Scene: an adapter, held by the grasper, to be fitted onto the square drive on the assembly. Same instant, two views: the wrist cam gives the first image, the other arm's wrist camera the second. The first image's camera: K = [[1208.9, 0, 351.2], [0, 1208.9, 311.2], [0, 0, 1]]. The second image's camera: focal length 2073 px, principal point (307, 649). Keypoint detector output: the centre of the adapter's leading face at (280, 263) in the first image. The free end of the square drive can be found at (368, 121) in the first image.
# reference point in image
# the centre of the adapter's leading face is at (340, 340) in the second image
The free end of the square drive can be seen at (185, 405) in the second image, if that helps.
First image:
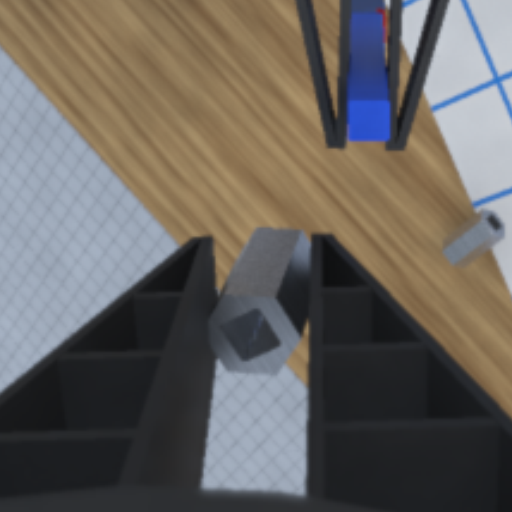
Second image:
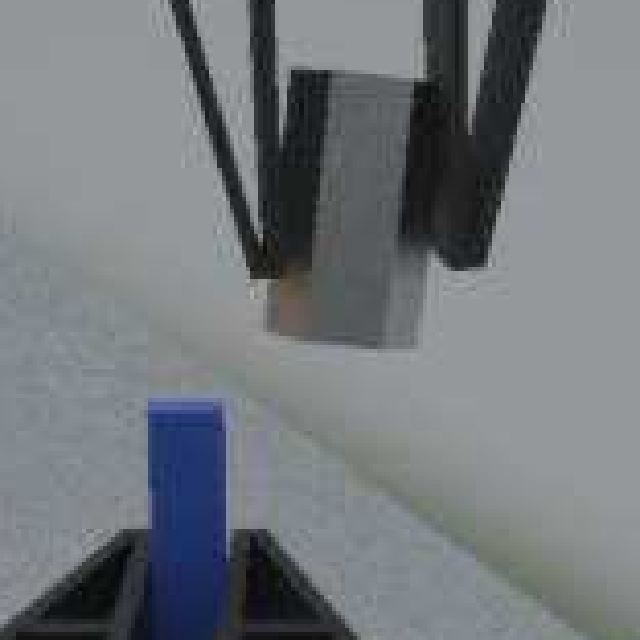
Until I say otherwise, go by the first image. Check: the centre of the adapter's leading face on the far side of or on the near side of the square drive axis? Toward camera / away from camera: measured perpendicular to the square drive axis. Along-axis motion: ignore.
Far side
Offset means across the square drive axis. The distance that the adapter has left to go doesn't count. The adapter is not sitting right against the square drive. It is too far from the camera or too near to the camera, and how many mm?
Too far from the camera, by 23.8 mm.
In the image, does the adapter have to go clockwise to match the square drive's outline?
Yes.
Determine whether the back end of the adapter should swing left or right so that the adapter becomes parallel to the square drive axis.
Right
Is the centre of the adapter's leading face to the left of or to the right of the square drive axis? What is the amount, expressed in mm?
Left, 11.9 mm
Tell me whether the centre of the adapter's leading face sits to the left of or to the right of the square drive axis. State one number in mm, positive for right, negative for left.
-11.9
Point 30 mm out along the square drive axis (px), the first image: (370, 186)
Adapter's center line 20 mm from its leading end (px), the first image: (255, 322)
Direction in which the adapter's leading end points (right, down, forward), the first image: [0.12, -0.46, 0.88]
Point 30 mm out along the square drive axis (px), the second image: (176, 27)
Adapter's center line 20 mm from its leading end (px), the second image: (365, 120)
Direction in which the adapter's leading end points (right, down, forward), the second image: [-0.11, 0.97, 0.23]
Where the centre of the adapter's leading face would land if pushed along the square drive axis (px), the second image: (340, 365)
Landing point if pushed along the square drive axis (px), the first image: (281, 258)
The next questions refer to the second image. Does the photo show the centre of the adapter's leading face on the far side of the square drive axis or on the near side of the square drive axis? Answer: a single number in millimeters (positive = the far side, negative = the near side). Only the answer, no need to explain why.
+22.9
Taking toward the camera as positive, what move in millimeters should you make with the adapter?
22.9 mm
